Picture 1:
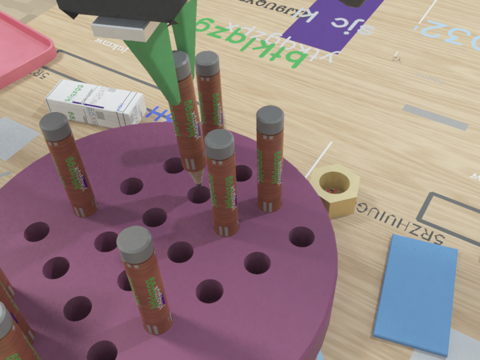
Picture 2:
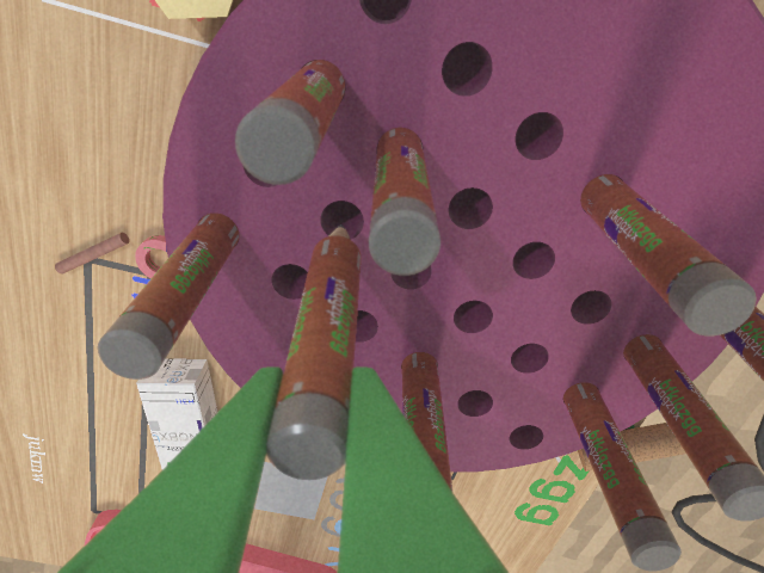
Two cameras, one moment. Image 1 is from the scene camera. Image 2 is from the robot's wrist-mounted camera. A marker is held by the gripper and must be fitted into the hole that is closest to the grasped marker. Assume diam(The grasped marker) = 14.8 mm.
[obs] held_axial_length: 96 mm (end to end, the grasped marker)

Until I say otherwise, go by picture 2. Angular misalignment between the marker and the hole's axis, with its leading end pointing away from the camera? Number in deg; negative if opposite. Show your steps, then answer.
If it were straight, the marker would be seen about 24° from end-on
It's seen about 26° from end-on
Its rear end leans 26 - 24 = 2° further from the camera, so its leading end points nearer to the camera
Answer: -2

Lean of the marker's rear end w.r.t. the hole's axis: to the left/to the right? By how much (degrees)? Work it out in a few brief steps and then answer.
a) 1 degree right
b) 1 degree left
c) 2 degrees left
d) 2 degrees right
Leading end at [341, 226]
50 mm back along its center line: [328, 311]
If it were straight, that would be at [324, 304]
The difference has a component of 5.2 px to the right
At about 3.95 px/mm, that's 5.2 / 3.95 = 1.3 mm
Its rear end leans asin(1.3 / 50) = 1° that way, so its leading end points to the left
Answer: a

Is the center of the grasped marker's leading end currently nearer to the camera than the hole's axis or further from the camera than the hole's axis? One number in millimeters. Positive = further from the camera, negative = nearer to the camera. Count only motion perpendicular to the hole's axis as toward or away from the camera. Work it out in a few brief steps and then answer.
Picture 2: leading end at [341, 226], hole at [342, 221]
Picture 1: leading end at [199, 187], hole at [199, 194]
Let g be the gap along the axis, d the offset away from picture 2's camera, and s the offset to the right in picture 2
s ≈ 0.2 mm
In picture 2 it looks 1.7 mm out along the axis: 0.39 g + 0.92 d = 1.7
In picture 1 it looks 4.3 mm out along the axis: 0.67 g + 0.47 d - 0.57 s = 4.3
Solving: g = 7.5 mm, d = -1.3 mm
Answer: -1.3
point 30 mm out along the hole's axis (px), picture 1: [194, 160]
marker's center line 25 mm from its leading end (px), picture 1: [193, 159]
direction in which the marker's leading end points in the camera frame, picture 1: [0.08, 0.68, 0.73]
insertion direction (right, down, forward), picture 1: [0.04, 0.68, 0.73]
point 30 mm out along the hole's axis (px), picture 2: [333, 259]
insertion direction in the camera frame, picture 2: [0.02, -0.50, 0.87]
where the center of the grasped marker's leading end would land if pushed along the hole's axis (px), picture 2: [343, 217]
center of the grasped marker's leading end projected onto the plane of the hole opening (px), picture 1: [200, 195]
